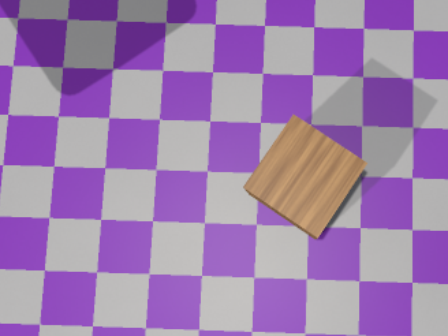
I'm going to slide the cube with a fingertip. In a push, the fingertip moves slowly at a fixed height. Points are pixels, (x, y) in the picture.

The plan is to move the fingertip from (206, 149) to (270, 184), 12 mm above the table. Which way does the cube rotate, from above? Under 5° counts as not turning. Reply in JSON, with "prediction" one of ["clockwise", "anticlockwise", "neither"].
{"prediction": "anticlockwise"}
